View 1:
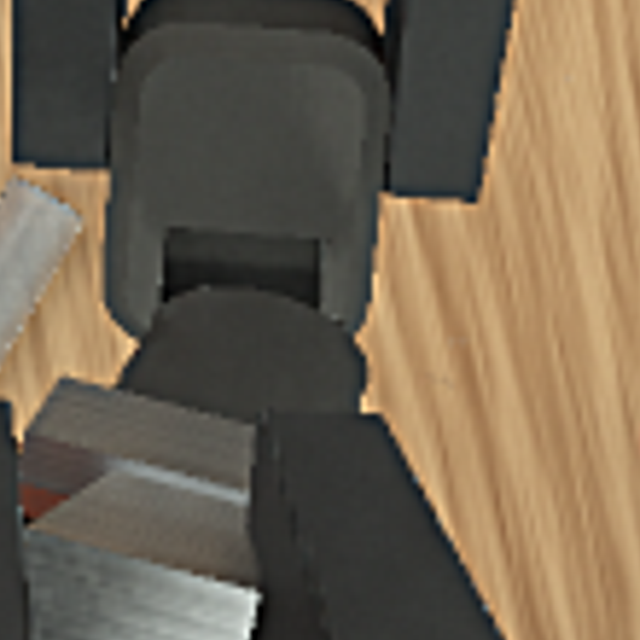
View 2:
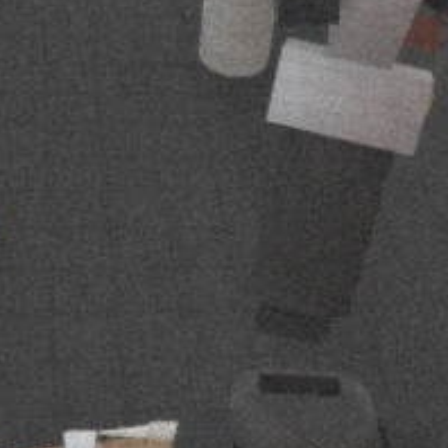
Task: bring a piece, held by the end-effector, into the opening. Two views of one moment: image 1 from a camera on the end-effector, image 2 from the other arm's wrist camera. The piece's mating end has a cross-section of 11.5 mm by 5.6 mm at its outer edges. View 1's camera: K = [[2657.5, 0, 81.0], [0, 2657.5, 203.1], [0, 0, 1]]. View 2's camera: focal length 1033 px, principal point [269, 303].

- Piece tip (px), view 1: [269, 330]
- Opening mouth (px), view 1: [242, 275]
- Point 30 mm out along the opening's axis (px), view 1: [240, 412]
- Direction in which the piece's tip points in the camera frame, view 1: [0.21, -0.27, 0.94]
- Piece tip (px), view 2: [289, 332]
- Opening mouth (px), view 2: [300, 384]
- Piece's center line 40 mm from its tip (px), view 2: [353, 82]
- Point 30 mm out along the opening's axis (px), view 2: [317, 202]
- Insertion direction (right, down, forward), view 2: [-0.07, 0.93, 0.36]
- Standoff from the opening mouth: 0.0081 m
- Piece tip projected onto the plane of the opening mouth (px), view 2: [285, 379]
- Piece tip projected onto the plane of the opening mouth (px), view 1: [268, 296]
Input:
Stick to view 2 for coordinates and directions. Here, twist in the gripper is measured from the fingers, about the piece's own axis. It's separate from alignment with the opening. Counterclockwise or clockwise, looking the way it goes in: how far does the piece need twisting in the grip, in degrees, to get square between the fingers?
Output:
counterclockwise, 8 degrees
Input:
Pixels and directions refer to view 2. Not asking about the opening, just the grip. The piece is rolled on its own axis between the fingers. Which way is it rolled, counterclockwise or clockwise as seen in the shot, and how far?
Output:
Clockwise, 8°
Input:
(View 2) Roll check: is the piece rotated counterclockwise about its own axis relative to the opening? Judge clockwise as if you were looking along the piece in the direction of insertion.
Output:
No
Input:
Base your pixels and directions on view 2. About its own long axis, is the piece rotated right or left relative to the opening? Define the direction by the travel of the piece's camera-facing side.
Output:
Left
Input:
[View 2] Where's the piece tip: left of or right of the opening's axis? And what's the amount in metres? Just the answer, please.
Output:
Left, 0.0024 m
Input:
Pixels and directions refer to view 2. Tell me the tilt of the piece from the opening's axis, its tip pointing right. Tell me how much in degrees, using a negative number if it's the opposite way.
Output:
-9
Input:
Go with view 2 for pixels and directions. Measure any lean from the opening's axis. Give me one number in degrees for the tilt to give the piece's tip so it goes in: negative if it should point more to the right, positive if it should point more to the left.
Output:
-9°
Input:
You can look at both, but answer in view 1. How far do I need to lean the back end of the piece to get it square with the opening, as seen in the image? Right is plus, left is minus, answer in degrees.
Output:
9°
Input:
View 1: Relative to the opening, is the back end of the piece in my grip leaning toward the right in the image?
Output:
No
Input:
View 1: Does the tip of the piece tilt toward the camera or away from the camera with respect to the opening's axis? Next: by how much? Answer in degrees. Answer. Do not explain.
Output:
Away, 1°
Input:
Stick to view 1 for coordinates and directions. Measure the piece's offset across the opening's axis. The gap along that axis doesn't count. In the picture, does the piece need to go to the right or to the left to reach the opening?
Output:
It needs to go to the left.
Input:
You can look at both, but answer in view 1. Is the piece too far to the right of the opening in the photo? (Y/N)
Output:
Y
